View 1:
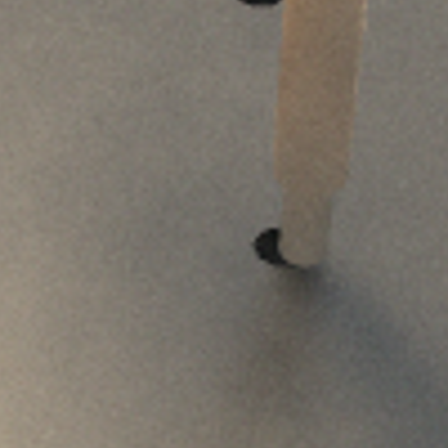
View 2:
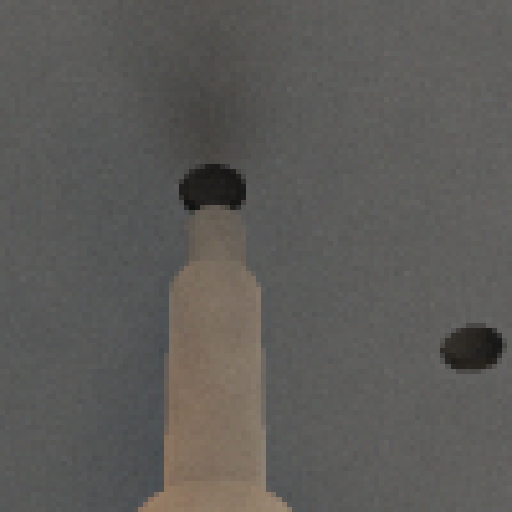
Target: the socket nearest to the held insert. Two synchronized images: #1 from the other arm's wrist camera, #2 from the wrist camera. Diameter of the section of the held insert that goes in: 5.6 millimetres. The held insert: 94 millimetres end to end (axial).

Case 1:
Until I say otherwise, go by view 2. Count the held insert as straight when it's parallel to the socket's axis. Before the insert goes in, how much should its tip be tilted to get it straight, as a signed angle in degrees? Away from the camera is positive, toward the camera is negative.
-4°

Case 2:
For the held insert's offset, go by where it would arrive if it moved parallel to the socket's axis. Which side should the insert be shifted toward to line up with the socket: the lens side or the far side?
the lens side
